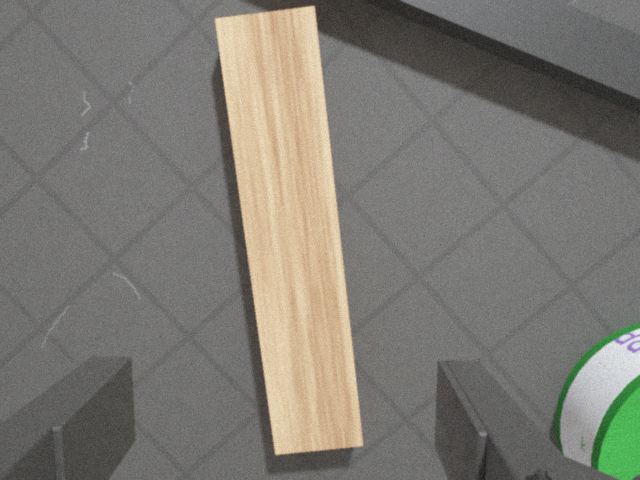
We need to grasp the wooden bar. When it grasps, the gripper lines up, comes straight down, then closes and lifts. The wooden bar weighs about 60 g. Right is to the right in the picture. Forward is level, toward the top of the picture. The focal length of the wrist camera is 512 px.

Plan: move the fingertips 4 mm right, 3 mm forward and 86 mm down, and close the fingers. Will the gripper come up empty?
No.
